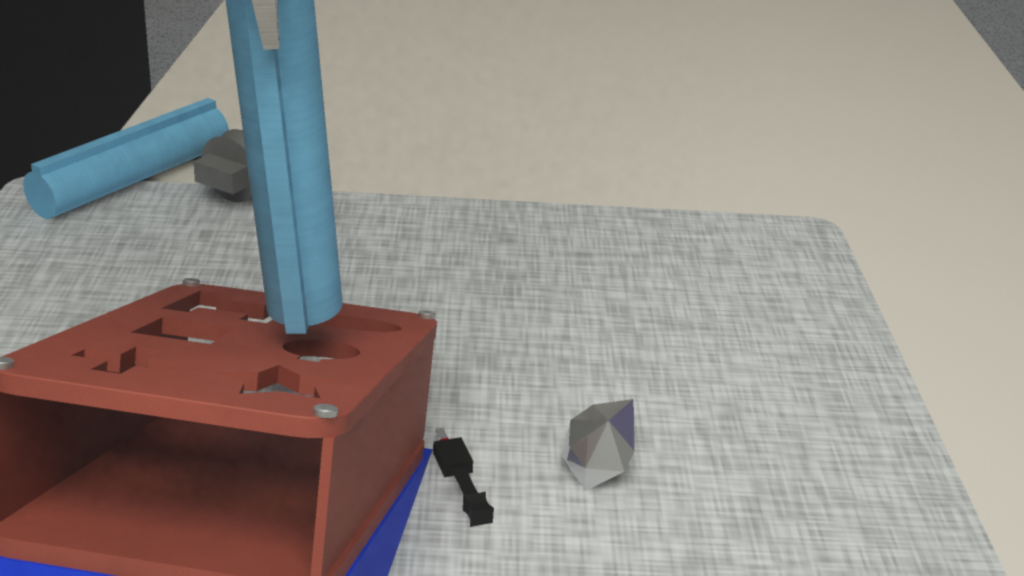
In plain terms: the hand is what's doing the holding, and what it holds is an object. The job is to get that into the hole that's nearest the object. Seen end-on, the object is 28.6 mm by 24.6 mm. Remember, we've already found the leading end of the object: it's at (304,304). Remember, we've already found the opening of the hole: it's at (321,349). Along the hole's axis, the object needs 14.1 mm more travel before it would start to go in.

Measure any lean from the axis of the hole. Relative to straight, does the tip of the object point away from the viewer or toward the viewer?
away

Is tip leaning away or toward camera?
away

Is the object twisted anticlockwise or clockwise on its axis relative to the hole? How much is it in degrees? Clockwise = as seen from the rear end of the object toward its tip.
7 degrees anticlockwise

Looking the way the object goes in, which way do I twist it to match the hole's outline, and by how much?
Clockwise, 7°

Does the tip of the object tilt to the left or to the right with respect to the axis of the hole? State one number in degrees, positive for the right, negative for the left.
+9

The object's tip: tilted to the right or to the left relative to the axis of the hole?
right

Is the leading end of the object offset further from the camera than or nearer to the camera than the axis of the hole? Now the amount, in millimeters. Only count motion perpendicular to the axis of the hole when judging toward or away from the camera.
1 mm further

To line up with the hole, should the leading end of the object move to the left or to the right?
right

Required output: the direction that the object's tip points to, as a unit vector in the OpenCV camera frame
[0.01, 0.84, 0.54]

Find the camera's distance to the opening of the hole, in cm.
42.9 cm

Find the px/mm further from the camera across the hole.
0.7

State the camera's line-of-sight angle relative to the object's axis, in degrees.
57

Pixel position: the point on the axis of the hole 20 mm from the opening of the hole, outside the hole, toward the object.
(326,289)

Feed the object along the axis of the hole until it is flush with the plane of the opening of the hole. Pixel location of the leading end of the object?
(301,346)
